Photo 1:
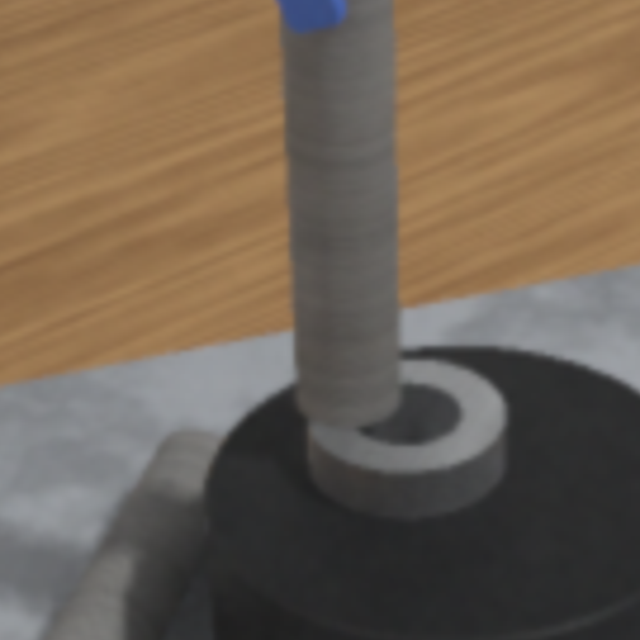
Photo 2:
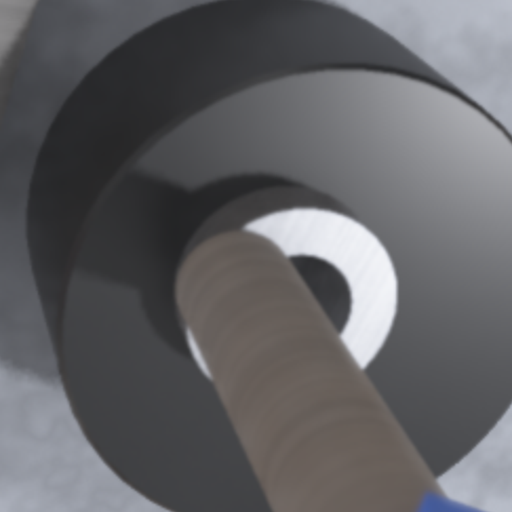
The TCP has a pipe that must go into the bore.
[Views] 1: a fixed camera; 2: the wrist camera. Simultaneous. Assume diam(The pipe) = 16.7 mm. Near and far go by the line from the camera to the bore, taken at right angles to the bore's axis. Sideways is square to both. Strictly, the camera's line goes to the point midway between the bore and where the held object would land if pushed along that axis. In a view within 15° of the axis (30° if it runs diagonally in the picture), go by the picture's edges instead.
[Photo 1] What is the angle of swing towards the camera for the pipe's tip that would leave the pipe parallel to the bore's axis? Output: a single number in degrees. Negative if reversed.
0

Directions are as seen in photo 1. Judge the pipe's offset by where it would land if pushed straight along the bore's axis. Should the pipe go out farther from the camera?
No

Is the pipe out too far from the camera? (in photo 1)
Yes

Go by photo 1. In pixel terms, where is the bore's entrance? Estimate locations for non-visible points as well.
[406, 413]

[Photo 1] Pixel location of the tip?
[348, 397]

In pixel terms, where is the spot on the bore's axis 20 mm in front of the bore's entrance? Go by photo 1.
[404, 308]

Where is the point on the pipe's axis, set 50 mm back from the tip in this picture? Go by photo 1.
[340, 123]

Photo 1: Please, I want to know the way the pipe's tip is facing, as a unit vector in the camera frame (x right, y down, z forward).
[-0.05, 0.81, 0.58]

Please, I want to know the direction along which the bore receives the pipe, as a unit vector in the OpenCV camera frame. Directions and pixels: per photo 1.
[-0.04, 0.82, 0.58]

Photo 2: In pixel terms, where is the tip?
[234, 285]

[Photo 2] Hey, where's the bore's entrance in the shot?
[294, 310]

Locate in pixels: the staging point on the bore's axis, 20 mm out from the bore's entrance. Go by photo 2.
[335, 375]

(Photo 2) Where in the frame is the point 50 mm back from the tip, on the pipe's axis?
[343, 478]

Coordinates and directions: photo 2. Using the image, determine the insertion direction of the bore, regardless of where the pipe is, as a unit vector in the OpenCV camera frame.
[-0.36, -0.42, 0.83]

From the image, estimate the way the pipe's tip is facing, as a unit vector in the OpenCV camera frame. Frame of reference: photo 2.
[-0.37, -0.42, 0.83]

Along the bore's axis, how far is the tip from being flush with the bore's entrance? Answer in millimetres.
0.2 mm

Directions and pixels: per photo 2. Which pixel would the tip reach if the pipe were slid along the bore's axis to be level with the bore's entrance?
[234, 284]

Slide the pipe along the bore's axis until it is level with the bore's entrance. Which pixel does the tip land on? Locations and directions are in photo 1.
[349, 398]

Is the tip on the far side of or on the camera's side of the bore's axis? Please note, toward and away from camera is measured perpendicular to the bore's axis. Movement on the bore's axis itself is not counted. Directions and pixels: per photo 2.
Camera's side

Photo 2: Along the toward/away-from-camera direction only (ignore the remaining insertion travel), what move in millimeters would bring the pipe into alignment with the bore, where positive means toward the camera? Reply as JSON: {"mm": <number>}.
{"mm": -8.7}
